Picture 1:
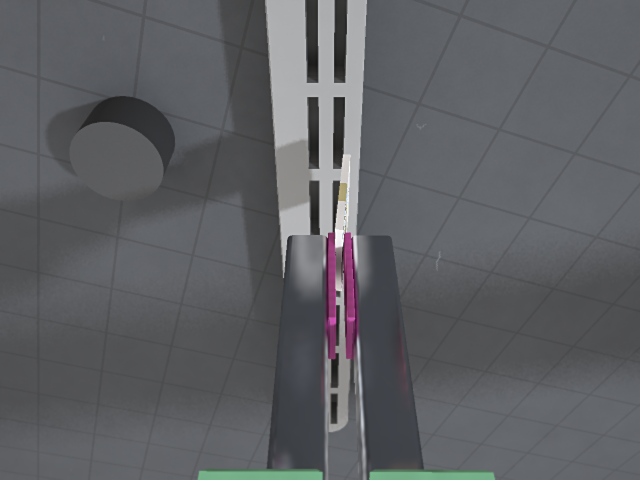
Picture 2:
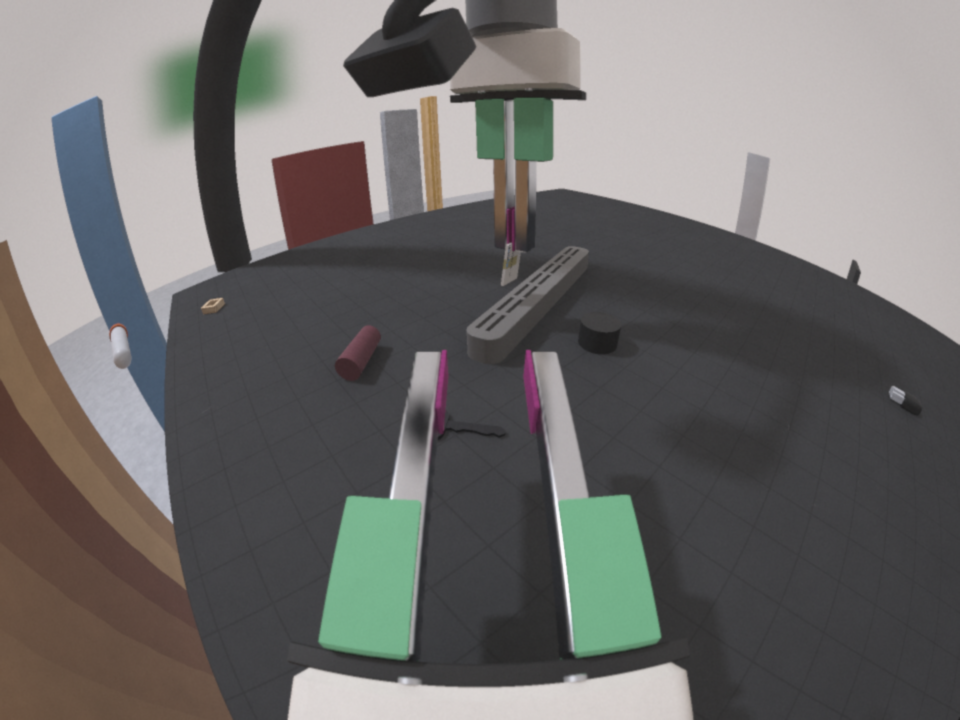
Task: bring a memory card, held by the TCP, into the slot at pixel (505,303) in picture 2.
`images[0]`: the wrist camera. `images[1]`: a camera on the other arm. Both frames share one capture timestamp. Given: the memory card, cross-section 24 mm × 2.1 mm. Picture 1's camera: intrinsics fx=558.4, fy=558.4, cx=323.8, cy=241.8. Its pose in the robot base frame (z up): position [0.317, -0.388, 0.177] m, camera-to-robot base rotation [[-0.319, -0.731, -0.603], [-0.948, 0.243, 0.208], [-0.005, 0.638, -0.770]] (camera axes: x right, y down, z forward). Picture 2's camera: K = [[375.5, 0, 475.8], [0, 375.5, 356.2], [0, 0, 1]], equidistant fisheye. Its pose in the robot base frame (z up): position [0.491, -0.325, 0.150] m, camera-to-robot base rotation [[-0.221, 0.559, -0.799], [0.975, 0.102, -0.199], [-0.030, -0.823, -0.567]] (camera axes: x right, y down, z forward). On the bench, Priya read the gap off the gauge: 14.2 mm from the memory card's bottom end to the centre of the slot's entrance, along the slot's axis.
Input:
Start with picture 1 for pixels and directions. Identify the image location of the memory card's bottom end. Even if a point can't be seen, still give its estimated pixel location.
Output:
(345, 185)

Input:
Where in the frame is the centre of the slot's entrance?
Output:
(338, 134)

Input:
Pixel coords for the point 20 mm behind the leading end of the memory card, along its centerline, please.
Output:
(341, 231)

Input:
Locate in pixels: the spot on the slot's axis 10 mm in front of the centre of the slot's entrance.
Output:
(339, 150)

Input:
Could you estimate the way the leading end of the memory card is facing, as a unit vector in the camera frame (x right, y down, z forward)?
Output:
[0.09, -0.71, 0.70]

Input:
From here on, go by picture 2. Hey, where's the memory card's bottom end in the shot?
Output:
(509, 281)

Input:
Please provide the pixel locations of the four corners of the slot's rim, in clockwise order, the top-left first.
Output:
(495, 309), (511, 296), (514, 297), (499, 310)

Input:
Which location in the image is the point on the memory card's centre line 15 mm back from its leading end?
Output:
(511, 263)

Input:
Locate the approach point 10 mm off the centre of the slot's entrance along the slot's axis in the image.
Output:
(505, 291)

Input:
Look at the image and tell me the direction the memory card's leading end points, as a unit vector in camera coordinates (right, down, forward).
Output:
[-0.09, 0.84, 0.53]

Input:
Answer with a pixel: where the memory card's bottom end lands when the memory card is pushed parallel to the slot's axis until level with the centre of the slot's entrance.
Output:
(508, 298)

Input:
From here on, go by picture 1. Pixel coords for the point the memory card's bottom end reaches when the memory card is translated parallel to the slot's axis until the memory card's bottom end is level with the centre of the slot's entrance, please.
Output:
(344, 161)

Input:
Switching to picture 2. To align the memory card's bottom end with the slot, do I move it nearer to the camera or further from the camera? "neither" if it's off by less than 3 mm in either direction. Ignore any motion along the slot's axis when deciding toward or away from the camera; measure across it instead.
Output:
Nearer

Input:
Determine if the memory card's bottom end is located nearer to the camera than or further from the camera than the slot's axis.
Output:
Further

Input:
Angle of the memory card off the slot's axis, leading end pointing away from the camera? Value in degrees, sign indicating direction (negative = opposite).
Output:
-3

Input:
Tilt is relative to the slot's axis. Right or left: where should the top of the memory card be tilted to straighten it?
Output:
left

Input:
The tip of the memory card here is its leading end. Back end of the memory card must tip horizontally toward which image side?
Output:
Left
